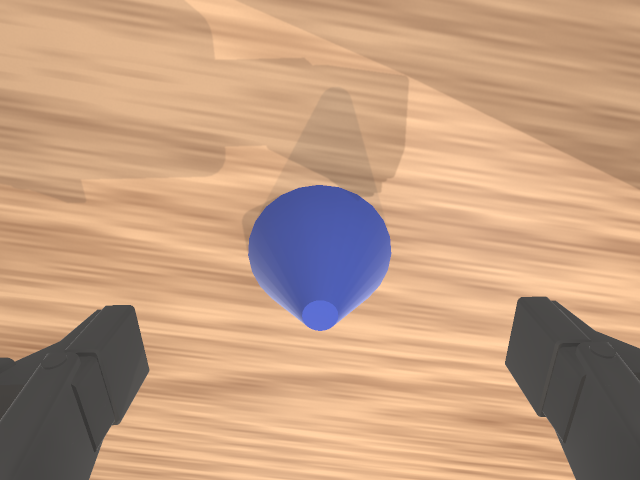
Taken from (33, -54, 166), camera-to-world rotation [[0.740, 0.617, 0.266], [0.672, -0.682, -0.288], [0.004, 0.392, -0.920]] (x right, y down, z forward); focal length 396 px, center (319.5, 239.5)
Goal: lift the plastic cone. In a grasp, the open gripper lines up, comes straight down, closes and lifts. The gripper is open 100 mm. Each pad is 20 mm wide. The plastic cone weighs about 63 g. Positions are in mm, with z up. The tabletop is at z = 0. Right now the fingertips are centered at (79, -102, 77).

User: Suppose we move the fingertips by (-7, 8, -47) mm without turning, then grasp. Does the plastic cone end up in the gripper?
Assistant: No

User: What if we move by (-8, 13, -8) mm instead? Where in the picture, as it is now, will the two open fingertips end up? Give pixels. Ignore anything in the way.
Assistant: (156, 276) and (519, 269)

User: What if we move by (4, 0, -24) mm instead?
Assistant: (183, 300) and (484, 294)

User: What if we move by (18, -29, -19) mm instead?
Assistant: (163, 384) and (450, 379)

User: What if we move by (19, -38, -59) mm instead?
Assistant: (187, 332) and (409, 328)
